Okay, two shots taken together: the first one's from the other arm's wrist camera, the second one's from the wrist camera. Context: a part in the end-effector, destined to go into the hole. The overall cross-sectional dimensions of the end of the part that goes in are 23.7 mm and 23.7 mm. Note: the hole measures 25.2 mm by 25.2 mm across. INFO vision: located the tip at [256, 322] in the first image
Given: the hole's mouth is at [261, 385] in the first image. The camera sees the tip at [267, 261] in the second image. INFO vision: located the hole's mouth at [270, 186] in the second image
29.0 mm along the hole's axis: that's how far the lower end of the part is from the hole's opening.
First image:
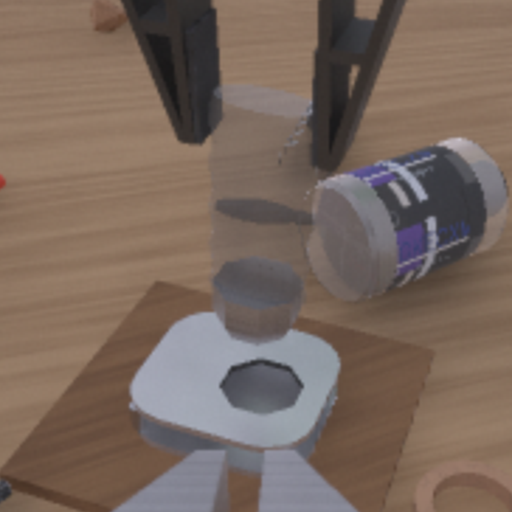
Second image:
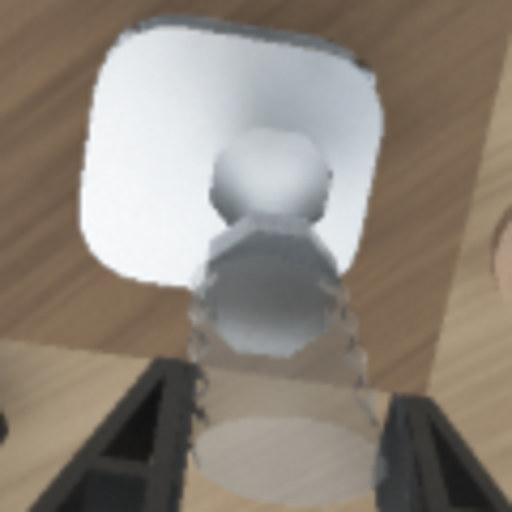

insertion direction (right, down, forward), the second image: [-0.04, -0.29, 0.96]
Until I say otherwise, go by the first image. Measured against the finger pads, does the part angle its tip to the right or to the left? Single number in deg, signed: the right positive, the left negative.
-3
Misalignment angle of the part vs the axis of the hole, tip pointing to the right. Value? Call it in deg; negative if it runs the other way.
-1
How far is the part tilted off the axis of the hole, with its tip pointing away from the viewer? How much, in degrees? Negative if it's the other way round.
1
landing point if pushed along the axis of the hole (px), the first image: [254, 395]
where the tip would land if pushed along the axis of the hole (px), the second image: [263, 207]
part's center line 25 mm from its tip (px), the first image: [259, 250]
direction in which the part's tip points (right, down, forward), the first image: [-0.08, 0.72, 0.69]
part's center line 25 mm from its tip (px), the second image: [274, 321]
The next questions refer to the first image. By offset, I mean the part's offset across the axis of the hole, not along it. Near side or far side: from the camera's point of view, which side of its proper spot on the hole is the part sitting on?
Near side
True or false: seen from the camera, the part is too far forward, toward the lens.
True
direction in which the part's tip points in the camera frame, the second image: [-0.06, -0.29, 0.95]
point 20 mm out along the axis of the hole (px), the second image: [273, 220]
